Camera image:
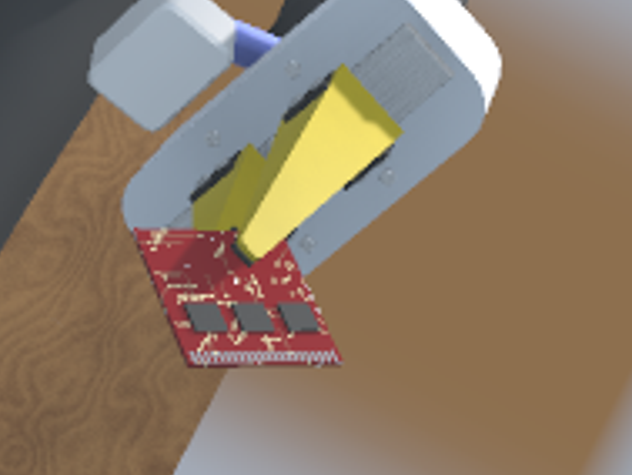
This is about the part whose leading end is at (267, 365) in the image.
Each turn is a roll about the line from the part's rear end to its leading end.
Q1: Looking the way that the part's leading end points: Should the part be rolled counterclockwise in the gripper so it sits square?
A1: Yes
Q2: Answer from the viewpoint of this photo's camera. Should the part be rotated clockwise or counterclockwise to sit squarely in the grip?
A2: Clockwise
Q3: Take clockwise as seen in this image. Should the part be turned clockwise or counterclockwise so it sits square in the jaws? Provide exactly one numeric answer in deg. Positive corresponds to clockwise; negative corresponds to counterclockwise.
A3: +25
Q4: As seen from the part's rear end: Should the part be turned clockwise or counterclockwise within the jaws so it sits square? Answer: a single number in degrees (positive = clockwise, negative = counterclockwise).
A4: -25
